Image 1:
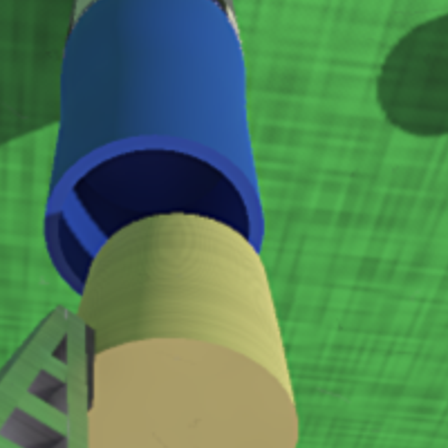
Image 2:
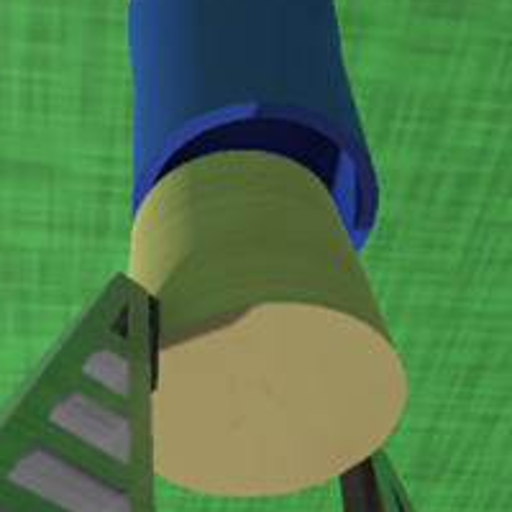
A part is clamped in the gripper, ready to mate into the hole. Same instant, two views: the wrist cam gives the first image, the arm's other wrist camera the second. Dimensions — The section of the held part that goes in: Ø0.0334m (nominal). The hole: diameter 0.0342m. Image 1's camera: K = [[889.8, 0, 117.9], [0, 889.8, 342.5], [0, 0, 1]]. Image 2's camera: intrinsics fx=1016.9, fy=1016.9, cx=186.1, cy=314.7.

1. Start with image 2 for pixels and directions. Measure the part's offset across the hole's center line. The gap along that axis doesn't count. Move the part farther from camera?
Yes
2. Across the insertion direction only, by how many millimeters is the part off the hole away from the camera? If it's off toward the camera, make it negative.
-4.2 mm
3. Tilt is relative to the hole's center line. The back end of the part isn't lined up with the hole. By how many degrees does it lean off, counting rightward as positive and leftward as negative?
+2°
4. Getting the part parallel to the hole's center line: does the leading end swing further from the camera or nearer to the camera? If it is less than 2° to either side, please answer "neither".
neither
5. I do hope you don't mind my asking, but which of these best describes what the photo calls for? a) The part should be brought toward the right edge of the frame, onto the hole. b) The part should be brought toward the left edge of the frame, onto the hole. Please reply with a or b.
a
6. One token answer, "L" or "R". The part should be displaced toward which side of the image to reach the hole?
R
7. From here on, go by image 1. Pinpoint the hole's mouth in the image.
(153, 234)
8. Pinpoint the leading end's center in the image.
(176, 290)
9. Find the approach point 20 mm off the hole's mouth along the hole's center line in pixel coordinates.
(153, 304)
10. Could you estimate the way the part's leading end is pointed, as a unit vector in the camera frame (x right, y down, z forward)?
[0.07, -0.64, 0.76]
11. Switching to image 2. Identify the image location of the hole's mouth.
(255, 210)
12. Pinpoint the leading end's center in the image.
(234, 237)
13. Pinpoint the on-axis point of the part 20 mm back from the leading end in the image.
(250, 330)
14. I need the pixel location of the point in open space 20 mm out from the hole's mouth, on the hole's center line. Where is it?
(265, 293)
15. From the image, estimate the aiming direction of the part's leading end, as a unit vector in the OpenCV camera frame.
[-0.07, -0.68, 0.73]
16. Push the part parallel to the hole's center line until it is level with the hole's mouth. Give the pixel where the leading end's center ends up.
(230, 192)
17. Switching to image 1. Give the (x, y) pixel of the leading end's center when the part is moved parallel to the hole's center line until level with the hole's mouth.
(175, 251)
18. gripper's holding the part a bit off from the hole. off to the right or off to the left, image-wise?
to the right
